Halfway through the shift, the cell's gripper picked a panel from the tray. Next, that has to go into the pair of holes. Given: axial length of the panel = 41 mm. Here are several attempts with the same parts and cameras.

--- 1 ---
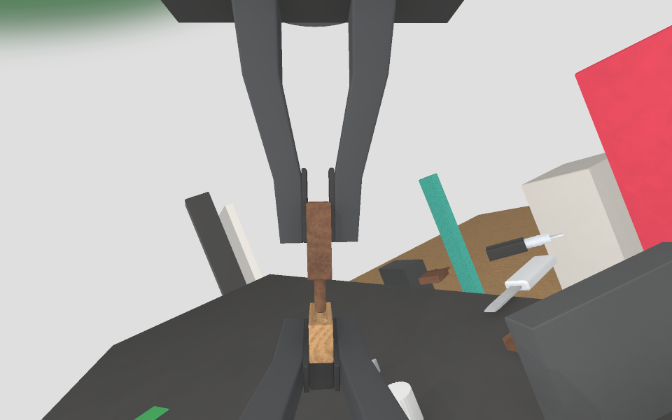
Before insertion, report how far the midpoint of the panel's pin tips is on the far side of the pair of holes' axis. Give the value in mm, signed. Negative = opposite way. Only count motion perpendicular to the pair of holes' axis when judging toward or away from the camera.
0.0
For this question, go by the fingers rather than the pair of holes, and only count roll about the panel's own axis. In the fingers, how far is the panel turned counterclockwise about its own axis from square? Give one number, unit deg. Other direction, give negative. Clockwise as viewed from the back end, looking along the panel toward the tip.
0
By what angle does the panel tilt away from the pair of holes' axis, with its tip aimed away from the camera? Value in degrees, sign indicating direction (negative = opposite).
0
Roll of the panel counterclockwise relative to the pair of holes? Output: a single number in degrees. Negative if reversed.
0
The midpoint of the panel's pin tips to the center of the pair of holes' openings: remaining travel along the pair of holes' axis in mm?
3.5 mm

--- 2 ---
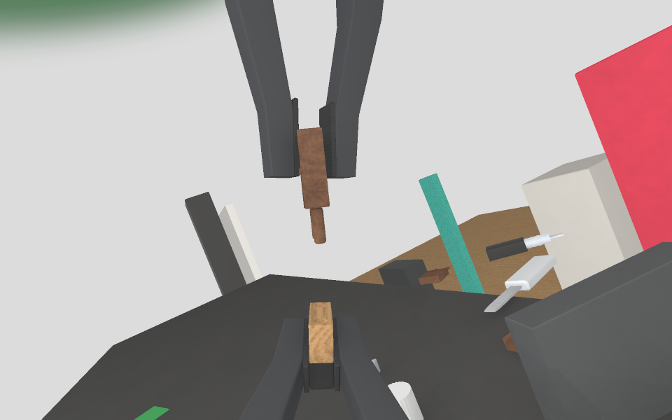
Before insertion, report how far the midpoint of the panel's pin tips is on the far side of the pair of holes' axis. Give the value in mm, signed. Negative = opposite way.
-1.8
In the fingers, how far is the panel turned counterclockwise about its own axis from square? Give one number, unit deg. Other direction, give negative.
-21
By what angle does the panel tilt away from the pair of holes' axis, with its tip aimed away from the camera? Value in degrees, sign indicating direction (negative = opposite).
-1
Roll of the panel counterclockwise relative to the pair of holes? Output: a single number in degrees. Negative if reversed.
+3
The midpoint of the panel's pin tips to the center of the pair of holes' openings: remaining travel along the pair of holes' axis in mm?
29.1 mm

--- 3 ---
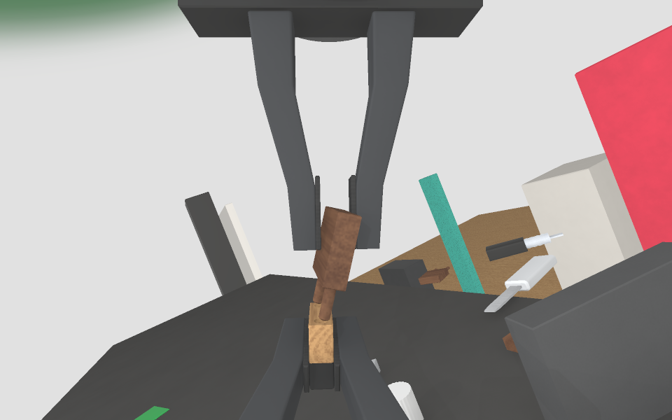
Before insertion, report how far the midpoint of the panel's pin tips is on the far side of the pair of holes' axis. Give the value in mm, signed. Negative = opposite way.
0.0
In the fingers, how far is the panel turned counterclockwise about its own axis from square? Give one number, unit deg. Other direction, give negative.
+8
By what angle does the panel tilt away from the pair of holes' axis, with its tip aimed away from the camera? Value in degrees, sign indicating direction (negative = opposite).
+1
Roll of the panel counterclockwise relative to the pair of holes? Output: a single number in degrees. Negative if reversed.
+8
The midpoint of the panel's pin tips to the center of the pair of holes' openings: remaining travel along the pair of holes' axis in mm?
0.9 mm

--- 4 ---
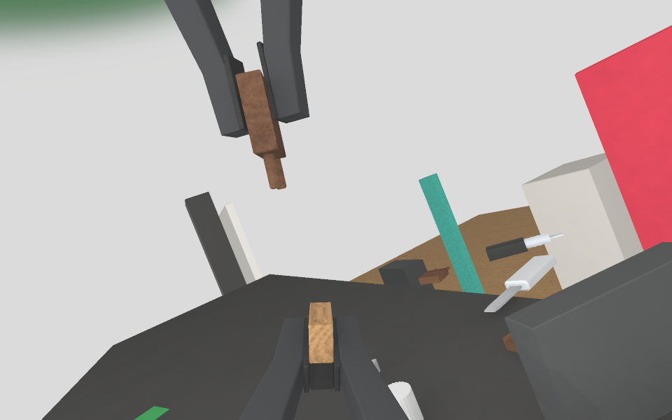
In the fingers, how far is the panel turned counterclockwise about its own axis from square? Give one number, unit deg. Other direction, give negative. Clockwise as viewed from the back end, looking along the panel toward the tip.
+18
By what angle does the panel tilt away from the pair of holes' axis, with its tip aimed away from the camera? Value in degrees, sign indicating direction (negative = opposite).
0
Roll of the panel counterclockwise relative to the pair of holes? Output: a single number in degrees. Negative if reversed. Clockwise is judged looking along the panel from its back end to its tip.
0
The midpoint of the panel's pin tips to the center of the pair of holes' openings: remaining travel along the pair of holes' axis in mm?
49.7 mm

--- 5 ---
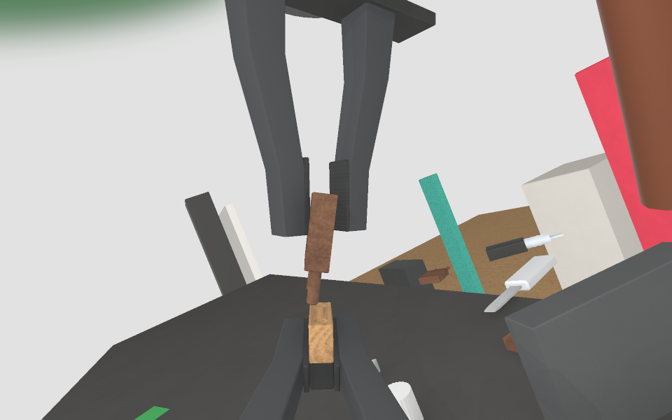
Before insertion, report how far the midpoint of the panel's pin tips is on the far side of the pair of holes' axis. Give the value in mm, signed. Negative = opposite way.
-1.6
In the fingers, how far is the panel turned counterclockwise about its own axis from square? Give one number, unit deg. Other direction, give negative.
-31
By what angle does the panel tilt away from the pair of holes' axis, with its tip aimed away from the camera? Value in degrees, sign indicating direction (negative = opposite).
0
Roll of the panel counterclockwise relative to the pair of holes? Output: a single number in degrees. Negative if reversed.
+2
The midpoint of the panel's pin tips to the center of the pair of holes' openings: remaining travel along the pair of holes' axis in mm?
7.1 mm

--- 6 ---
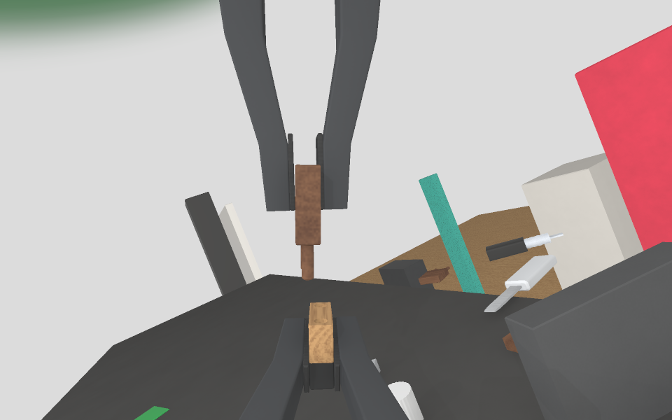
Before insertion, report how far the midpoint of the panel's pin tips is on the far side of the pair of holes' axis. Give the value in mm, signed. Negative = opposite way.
-3.1
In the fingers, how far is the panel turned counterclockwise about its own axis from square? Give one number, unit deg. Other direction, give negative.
0
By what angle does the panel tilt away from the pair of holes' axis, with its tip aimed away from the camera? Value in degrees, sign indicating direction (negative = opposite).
-1
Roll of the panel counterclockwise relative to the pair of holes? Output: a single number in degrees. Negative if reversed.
+4
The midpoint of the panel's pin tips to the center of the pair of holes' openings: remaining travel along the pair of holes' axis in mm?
16.3 mm

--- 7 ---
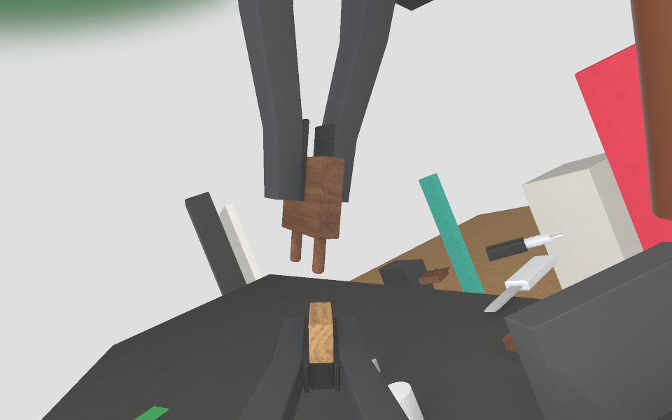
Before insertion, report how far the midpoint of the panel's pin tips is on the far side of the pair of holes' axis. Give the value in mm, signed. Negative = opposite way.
-6.0
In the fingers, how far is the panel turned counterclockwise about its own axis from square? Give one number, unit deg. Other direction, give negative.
-3
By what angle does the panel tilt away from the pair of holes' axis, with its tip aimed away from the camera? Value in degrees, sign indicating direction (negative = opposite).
+2
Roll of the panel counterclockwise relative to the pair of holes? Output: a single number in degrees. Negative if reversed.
+29
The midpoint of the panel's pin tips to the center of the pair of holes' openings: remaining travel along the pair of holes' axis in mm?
19.9 mm

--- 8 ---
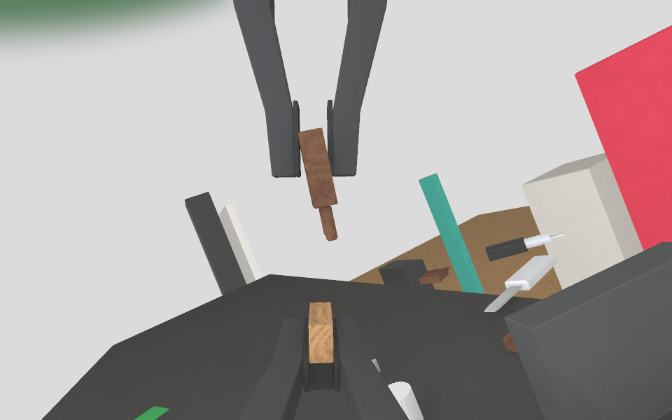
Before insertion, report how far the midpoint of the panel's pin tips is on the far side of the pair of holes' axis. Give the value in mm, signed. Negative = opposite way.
+1.9
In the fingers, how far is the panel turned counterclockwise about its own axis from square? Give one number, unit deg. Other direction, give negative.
+2
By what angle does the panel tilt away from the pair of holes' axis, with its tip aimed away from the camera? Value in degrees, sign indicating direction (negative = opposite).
+1
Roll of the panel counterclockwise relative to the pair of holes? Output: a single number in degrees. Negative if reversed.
+2
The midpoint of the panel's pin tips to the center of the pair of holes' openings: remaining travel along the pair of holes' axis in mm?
29.9 mm
